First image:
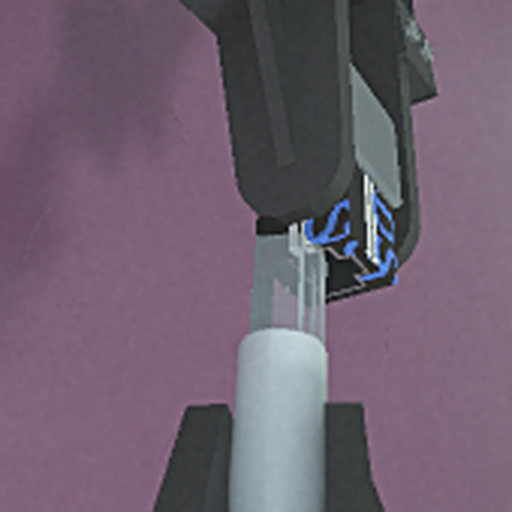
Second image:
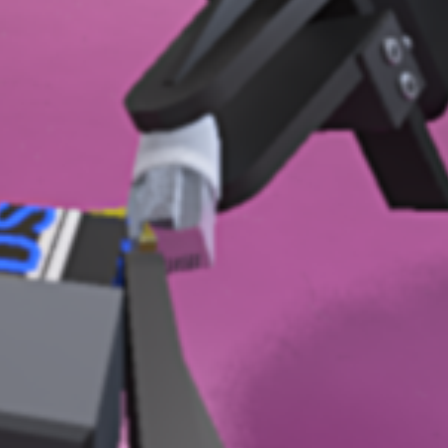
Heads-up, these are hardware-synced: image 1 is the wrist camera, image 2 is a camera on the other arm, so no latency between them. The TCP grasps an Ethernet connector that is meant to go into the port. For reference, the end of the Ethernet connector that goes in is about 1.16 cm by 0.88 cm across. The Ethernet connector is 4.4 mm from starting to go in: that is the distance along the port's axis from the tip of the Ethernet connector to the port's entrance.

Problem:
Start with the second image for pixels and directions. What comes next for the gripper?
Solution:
Roll the Ethernet connector 17° anticlockwise, as seen from its back end. Move the Ethernet connector 13 mm to the left and 3 mm further from the camera. Then slide it straight in.
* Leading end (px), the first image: [286, 254]
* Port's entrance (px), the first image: [327, 273]
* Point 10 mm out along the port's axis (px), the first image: [328, 328]
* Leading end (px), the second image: [166, 253]
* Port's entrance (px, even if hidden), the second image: [65, 262]
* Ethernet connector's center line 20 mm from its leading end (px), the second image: [174, 181]
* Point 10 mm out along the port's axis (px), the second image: [78, 221]
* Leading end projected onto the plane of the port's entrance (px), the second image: [163, 273]
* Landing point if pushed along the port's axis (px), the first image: [287, 230]
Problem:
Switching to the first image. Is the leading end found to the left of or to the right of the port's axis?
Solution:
Left
